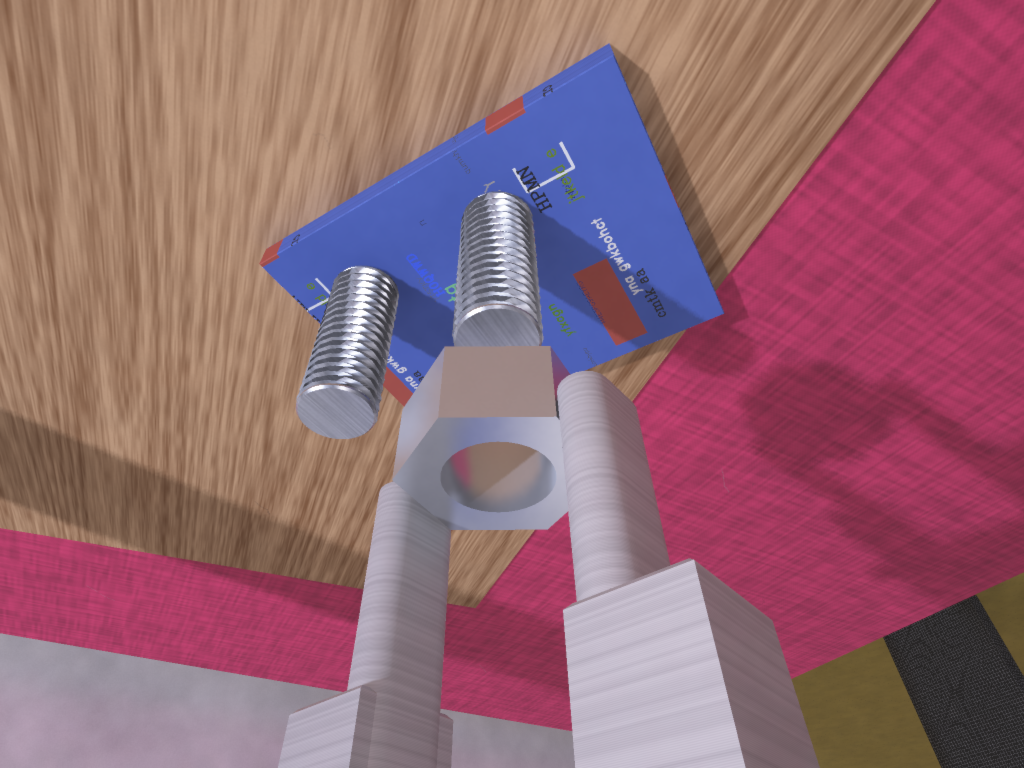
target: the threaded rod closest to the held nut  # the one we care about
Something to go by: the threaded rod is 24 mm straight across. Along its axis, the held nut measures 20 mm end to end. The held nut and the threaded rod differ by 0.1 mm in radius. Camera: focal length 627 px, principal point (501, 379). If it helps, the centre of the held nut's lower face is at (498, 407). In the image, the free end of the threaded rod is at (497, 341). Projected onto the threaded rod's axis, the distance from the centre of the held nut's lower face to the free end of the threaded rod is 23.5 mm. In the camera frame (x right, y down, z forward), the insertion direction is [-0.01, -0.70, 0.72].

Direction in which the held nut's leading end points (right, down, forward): [0.00, -0.70, 0.72]
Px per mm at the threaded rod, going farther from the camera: 2.9
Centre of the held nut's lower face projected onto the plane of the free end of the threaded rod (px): (498, 341)
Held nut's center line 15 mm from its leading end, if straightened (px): (498, 458)
